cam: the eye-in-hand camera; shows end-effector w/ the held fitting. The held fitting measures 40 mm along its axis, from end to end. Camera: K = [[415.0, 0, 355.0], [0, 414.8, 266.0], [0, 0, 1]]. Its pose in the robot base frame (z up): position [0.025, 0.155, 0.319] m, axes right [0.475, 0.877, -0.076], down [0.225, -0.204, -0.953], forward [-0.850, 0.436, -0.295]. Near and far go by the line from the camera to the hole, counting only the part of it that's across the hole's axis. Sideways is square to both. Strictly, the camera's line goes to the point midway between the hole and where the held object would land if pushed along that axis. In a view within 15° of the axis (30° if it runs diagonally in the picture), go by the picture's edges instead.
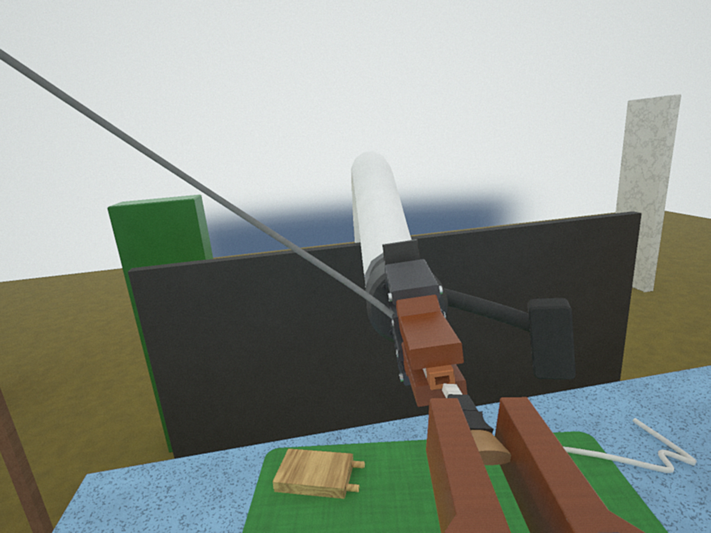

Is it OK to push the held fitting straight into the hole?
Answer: Not yet. Swing the held fitting's back end 3 degrees to the left and 9 degrees nearer to the camera, pivoting on its tip. Roll it 15 degrees anticlockwise, as seen from its back end. Shift the held fitting 1 mm to the left and 1 mm further from the camera. Then push it straight in.

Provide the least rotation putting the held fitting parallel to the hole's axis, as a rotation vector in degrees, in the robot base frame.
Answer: [-3, -7, -6]

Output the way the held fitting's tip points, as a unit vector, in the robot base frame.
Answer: [-0.92, 0.38, -0.01]

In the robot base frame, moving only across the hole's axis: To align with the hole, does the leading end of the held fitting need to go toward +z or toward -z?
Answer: -z

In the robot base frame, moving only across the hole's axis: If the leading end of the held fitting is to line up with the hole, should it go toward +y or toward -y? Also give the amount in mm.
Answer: -y, 1 mm
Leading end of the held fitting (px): [449, 387]
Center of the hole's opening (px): [442, 380]
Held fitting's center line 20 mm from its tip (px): [466, 418]
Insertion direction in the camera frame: [0.00, -0.17, 0.99]
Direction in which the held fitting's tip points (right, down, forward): [-0.11, -0.28, 0.95]
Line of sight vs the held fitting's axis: 37 degrees
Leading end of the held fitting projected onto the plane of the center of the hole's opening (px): [444, 377]
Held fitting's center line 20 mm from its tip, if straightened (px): [461, 412]
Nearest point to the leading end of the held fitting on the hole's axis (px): [446, 389]
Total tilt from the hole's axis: 9 degrees
